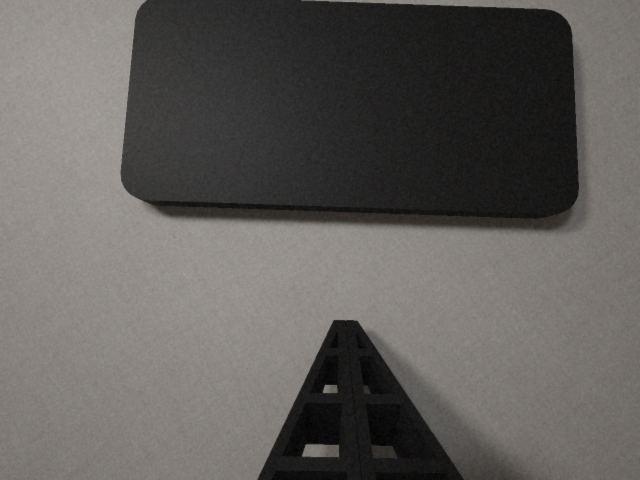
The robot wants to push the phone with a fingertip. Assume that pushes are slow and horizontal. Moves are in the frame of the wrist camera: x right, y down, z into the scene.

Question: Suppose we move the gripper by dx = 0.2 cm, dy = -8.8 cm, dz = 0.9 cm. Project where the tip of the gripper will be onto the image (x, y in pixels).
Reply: (348, 95)

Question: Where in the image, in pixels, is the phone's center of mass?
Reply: (350, 107)

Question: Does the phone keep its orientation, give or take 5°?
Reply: Yes.

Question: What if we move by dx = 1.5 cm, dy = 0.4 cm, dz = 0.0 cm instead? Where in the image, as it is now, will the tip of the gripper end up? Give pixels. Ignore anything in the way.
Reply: (387, 340)

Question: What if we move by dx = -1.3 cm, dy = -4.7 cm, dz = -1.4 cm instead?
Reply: (308, 191)

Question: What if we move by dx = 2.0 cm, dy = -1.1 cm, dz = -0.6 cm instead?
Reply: (405, 302)
